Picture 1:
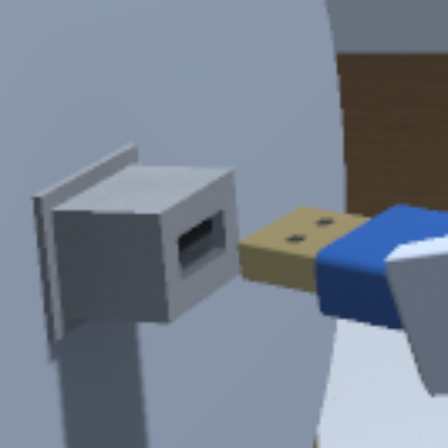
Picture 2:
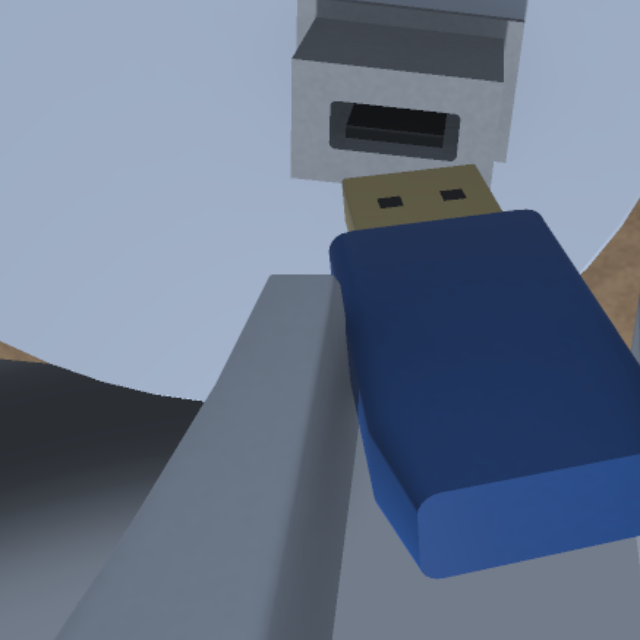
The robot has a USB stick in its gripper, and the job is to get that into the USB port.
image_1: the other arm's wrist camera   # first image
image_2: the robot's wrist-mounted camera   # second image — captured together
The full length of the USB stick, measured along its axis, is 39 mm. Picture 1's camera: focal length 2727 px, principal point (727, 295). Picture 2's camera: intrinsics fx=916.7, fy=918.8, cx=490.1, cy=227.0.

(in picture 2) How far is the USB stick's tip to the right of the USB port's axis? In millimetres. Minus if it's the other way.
2.7
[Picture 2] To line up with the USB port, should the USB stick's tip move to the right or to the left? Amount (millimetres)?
2.7 mm left
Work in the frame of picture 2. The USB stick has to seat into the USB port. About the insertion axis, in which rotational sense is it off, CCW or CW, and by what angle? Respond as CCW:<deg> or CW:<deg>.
CCW:6.5
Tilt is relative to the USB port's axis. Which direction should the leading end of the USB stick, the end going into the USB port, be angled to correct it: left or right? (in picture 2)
right
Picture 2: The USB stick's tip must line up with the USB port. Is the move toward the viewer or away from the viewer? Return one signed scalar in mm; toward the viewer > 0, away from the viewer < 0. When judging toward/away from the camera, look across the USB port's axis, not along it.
1.1
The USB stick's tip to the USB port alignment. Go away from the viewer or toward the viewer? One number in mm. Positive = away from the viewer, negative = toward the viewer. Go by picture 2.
-1.1
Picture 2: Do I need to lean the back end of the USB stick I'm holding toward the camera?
No.
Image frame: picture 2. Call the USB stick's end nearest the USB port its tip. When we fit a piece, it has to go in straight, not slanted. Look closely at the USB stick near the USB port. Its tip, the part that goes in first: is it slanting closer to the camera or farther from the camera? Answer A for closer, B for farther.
B
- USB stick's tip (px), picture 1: (271, 241)
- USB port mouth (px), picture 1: (202, 244)
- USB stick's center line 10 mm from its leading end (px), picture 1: (344, 255)
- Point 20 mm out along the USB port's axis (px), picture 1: (368, 251)
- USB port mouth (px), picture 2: (394, 131)
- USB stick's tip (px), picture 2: (410, 192)
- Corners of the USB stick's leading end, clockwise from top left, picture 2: (341, 177), (475, 162), (475, 207), (345, 223)
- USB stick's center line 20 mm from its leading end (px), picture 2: (462, 316)
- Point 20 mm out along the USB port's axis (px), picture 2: (368, 235)
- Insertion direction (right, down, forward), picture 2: [0.01, -0.50, 0.87]
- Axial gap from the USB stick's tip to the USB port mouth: 9.6 mm
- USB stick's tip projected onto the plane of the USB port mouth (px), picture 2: (418, 147)
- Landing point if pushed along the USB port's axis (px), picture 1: (192, 238)
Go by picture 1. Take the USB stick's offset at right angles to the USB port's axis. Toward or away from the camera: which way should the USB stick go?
Away from the camera
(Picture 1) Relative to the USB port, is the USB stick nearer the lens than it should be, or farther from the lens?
Nearer
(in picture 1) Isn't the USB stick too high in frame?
Yes
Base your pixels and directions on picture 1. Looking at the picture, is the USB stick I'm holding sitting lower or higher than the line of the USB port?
higher
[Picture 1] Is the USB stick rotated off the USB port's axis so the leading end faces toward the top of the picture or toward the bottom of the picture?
Up
